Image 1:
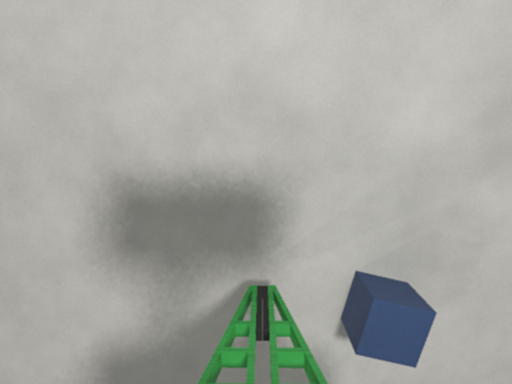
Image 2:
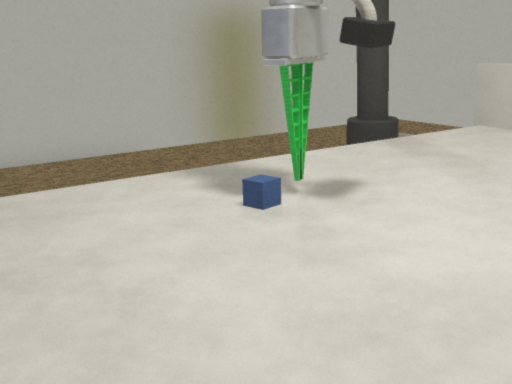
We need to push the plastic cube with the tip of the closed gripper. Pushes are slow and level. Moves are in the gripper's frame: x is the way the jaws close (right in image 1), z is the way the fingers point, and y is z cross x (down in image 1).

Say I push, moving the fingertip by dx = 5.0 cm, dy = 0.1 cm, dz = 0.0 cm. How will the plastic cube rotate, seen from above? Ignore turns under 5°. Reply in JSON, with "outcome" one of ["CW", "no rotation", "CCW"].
{"outcome": "CW"}

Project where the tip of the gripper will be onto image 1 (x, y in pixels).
[370, 292]

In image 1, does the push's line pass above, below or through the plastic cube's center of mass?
Above it

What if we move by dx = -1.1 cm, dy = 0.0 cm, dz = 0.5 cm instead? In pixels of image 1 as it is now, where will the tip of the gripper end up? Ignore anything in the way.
[239, 284]

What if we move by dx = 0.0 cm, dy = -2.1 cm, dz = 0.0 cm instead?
[262, 247]

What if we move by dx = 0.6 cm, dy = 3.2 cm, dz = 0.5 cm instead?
[275, 344]

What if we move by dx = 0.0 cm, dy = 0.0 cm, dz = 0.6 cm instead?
[262, 283]
